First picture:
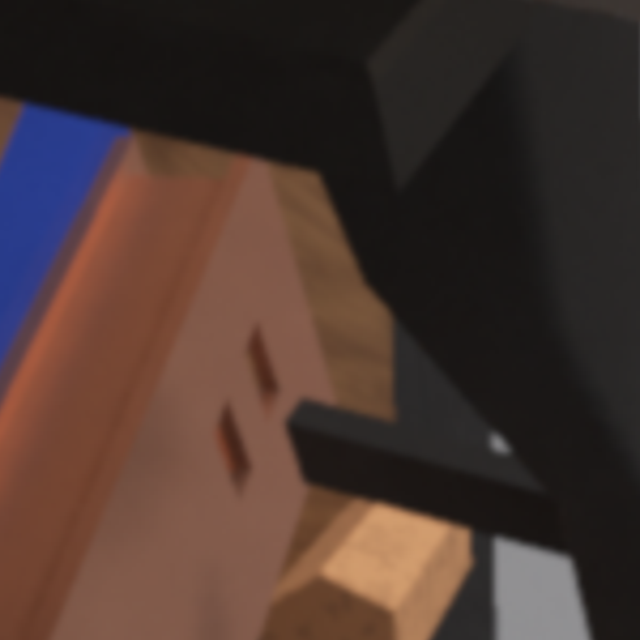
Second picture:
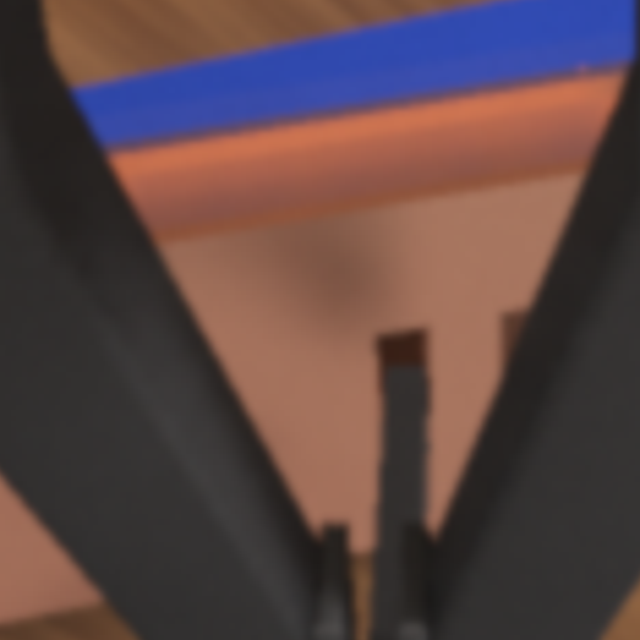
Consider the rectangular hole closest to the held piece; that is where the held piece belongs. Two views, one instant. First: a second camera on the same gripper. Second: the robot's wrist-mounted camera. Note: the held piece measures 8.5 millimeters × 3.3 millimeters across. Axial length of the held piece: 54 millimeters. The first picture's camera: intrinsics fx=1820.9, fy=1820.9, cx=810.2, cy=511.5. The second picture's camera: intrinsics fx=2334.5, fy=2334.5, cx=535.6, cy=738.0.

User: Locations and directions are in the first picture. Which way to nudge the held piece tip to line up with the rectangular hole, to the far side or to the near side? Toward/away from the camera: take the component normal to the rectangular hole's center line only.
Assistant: Far side
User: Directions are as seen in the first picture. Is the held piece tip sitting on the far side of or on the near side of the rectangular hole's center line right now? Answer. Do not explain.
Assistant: Near side
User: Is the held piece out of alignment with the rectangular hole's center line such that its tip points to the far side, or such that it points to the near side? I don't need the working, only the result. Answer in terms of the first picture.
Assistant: Far side
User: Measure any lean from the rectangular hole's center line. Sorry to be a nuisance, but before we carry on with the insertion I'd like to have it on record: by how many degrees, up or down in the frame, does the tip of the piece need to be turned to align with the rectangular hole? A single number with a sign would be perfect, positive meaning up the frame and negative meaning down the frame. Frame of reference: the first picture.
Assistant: -11.9°
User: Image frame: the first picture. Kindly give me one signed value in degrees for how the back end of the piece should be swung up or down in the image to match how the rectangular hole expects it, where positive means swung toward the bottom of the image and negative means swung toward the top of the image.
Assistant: -11.9°
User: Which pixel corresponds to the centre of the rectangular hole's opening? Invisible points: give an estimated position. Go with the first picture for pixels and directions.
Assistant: (233, 451)
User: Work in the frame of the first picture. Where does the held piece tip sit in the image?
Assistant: (302, 440)
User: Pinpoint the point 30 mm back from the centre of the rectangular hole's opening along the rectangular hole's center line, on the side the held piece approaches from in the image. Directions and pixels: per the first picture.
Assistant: (543, 464)
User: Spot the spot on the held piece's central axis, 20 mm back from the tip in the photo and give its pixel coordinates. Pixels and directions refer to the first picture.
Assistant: (495, 494)
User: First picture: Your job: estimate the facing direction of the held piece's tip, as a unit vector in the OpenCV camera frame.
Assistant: [-0.94, -0.25, 0.22]
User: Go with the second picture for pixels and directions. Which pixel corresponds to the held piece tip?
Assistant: (408, 407)
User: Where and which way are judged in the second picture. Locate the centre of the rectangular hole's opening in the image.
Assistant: (404, 376)
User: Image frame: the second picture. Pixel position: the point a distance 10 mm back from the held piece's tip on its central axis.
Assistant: (403, 492)
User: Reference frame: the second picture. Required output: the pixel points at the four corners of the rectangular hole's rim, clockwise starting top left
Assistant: (374, 335), (428, 325), (432, 415), (380, 425)
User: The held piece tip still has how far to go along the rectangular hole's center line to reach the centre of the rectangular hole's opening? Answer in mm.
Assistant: 7.8 mm
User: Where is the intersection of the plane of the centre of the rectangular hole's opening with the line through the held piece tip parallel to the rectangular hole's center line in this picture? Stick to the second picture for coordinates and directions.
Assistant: (385, 347)
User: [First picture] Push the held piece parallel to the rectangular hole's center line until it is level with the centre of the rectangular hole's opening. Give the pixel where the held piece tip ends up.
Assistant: (220, 437)
